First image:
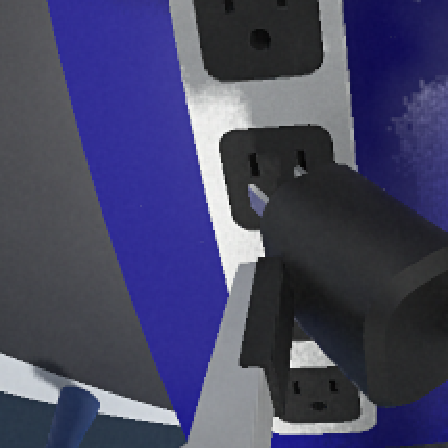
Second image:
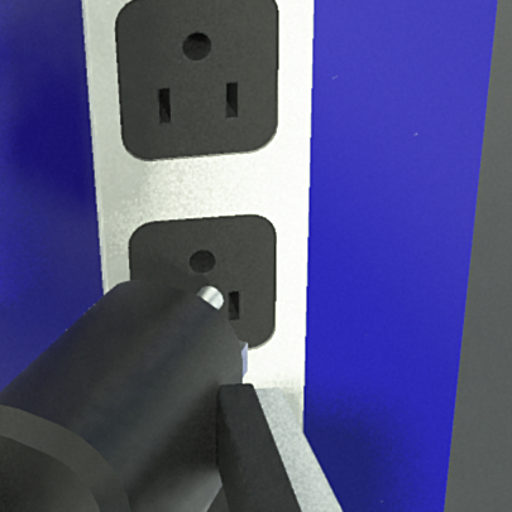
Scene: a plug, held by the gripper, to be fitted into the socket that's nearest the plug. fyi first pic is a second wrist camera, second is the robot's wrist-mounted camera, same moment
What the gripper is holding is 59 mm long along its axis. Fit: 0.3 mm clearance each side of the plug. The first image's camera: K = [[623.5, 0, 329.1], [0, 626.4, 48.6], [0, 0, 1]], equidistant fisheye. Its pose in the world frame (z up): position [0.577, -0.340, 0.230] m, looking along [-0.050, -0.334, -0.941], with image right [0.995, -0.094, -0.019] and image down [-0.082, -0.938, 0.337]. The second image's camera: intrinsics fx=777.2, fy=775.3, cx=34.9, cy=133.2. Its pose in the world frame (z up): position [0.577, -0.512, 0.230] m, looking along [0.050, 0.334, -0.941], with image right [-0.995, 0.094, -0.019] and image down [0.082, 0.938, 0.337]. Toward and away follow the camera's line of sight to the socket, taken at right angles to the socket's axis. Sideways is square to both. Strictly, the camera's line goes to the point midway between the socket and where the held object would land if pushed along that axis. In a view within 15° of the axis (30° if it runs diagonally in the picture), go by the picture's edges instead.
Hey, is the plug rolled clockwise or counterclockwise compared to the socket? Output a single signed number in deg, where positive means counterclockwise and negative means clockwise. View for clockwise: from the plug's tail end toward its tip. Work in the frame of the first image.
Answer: 0
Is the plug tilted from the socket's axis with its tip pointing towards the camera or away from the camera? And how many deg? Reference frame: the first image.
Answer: Away, 9 degrees
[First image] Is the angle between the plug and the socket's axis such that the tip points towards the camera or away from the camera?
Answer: Away
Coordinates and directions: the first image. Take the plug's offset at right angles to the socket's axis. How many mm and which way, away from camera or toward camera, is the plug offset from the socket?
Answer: 0.8 mm toward the camera.
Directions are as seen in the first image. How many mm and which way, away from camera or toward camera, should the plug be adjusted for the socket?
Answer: 0.8 mm away from the camera.
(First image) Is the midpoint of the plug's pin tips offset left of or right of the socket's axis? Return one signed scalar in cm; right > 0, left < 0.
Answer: 0.02
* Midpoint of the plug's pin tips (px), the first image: [277, 203]
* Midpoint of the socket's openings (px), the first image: [280, 180]
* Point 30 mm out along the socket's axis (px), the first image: [268, 250]
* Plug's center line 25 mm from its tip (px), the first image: [332, 252]
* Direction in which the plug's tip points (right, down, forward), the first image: [-0.54, -0.25, 0.80]
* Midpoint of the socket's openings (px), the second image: [203, 287]
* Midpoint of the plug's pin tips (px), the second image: [212, 323]
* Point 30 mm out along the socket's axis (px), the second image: [235, 379]
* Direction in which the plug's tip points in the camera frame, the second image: [0.57, -0.31, 0.76]
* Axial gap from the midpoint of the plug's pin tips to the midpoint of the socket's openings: 1.18 cm
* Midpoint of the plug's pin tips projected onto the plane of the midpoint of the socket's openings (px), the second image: [201, 290]
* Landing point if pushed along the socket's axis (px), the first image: [281, 178]
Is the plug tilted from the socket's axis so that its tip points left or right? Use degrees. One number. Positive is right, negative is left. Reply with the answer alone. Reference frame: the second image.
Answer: 32
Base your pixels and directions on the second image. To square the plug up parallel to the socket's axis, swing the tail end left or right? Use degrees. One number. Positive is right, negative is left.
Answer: 32
